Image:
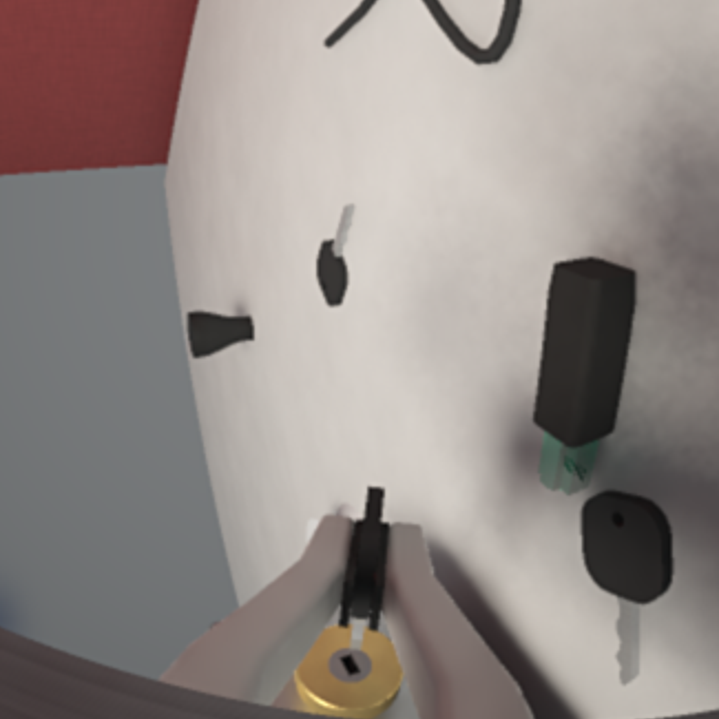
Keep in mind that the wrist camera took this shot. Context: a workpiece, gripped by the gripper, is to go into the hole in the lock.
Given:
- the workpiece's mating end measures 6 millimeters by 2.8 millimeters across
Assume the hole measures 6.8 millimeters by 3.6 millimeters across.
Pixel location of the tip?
(355, 646)

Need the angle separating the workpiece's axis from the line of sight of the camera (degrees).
31.3

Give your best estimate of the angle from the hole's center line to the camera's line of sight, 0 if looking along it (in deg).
29.6

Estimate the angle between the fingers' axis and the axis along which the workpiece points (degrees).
69.3

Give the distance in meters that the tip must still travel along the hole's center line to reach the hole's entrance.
0.0121 m

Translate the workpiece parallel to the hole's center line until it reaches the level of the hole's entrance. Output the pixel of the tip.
(352, 667)

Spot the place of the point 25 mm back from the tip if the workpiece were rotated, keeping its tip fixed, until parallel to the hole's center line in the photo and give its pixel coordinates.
(362, 594)

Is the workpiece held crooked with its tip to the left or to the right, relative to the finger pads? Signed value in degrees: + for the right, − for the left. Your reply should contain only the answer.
0.0

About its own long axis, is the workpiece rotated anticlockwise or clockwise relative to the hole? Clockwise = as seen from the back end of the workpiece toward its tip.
Clockwise

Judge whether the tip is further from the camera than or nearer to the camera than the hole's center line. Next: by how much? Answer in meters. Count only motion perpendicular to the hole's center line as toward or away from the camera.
0.0008 m nearer
